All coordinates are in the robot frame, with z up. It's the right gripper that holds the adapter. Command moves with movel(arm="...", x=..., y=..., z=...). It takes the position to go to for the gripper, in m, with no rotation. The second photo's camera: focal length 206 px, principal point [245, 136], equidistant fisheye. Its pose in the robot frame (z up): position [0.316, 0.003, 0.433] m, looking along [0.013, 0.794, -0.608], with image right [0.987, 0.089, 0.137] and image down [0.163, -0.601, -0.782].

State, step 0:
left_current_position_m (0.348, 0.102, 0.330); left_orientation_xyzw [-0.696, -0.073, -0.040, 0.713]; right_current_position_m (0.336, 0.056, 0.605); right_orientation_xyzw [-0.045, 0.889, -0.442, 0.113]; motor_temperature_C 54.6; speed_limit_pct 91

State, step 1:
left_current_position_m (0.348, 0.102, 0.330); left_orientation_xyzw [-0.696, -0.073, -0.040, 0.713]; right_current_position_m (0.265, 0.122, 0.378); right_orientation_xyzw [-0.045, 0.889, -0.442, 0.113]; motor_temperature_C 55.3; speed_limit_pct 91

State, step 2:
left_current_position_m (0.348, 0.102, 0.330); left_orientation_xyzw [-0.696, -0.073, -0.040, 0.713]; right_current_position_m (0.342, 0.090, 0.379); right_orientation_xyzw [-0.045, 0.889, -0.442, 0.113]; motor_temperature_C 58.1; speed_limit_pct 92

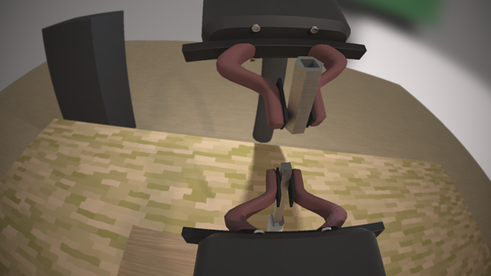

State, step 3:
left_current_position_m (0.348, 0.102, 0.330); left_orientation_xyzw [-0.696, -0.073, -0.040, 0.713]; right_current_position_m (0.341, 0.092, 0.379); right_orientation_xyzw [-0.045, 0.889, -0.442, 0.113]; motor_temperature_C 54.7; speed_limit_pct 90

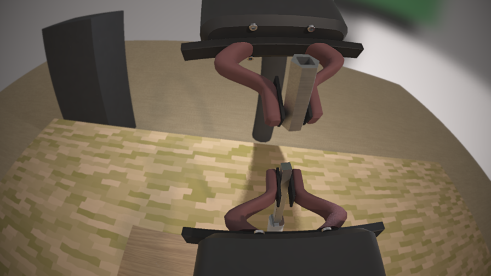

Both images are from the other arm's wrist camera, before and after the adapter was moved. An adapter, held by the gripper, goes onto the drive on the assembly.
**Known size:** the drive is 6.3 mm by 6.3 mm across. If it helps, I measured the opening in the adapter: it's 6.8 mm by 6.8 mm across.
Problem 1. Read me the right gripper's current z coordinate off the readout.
0.379
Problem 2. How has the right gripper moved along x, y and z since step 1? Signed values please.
(0.076, -0.030, 0.001)
